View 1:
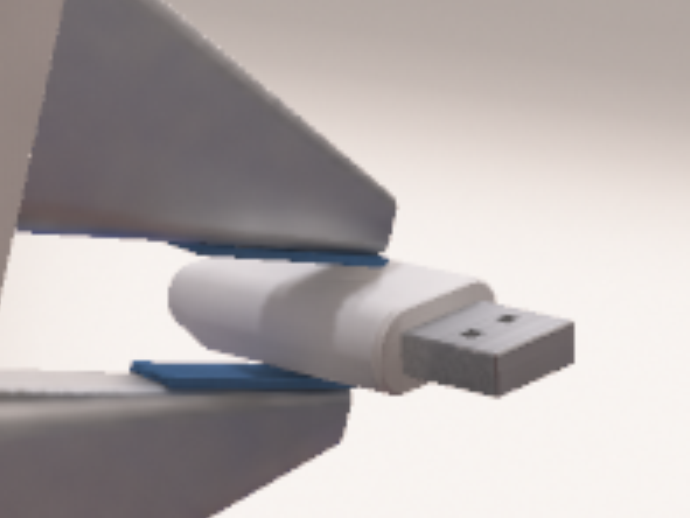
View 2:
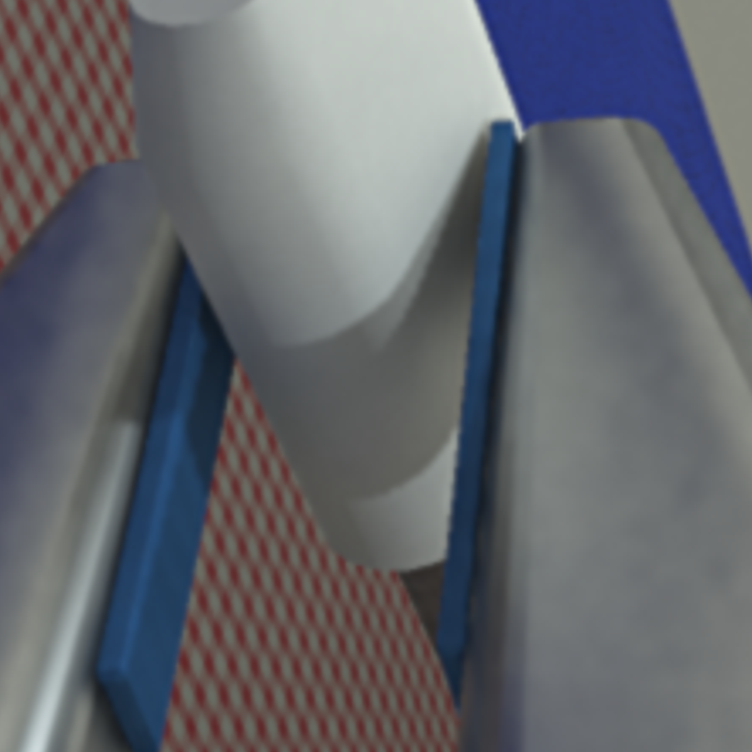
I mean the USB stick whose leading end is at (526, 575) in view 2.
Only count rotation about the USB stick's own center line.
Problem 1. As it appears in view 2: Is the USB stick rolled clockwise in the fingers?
Yes
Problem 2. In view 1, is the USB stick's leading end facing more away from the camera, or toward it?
Toward
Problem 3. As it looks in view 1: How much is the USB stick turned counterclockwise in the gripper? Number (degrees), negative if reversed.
18
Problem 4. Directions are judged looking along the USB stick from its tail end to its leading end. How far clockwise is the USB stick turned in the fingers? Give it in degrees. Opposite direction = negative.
18
